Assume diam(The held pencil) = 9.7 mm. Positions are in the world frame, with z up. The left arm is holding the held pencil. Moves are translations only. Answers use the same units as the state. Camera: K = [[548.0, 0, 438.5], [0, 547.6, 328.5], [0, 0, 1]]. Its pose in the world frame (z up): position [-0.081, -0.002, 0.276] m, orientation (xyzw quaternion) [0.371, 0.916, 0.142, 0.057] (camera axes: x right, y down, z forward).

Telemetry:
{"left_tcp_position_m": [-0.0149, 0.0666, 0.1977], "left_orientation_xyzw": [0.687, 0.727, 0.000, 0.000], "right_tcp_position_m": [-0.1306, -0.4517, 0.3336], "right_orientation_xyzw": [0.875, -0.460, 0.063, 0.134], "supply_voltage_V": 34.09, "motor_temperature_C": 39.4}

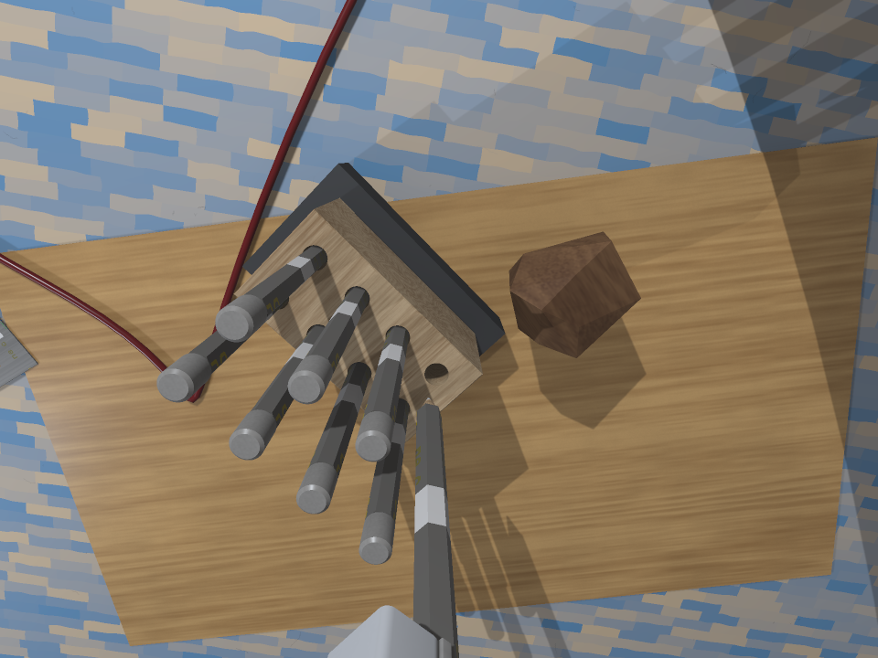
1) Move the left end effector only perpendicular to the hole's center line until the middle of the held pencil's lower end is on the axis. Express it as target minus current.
[-0.0013, 0.0029, 0.0000]
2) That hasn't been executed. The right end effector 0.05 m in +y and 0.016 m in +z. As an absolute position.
[-0.1306, -0.4017, 0.3496]
